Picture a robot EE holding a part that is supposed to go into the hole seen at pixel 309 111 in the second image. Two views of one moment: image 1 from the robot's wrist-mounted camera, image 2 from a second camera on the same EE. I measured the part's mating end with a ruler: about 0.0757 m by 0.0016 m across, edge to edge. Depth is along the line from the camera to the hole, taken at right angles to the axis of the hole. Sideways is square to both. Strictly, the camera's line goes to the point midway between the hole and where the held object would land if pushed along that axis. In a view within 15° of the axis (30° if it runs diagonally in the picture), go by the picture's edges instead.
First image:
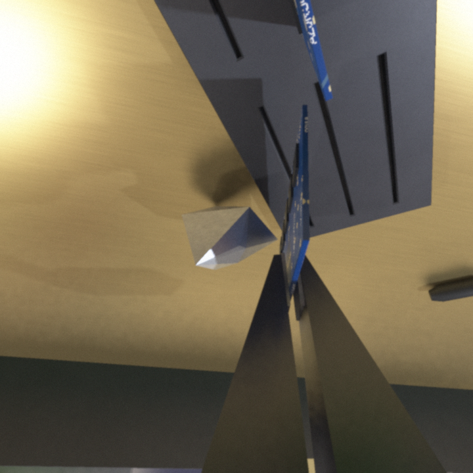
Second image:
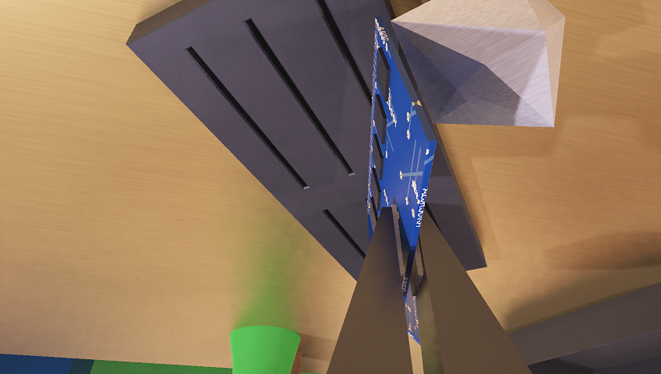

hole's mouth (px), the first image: [338, 162]
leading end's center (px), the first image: [291, 184]
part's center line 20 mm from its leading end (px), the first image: [290, 222]
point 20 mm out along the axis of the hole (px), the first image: [348, 193]
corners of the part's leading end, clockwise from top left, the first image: [301, 108], [306, 108], [284, 232], [281, 231]
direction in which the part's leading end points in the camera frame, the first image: [0.11, -0.84, 0.54]
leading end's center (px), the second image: [372, 129]
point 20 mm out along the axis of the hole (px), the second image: [307, 153]
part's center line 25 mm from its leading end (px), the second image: [388, 182]
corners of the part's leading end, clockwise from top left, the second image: [375, 22], [381, 21], [371, 202], [367, 202]
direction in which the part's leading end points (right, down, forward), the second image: [-0.11, -0.71, 0.70]
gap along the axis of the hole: 12 mm
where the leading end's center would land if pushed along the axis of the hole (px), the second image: [370, 106]
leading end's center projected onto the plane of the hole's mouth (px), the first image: [288, 167]
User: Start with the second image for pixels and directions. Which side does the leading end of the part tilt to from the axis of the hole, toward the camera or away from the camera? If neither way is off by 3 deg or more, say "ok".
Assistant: away
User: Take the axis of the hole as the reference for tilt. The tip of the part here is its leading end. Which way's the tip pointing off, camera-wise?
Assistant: Away from the camera.
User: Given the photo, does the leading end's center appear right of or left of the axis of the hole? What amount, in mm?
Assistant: right, 22 mm
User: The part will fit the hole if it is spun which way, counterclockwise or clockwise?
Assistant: counterclockwise
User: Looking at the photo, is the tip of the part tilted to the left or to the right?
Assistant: To the left.
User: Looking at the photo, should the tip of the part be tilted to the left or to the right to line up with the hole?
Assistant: To the right.
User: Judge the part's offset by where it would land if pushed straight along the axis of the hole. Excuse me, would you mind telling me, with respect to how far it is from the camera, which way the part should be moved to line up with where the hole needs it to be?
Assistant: Farther from the camera
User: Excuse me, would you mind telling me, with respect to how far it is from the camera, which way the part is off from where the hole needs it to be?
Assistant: Too near the camera
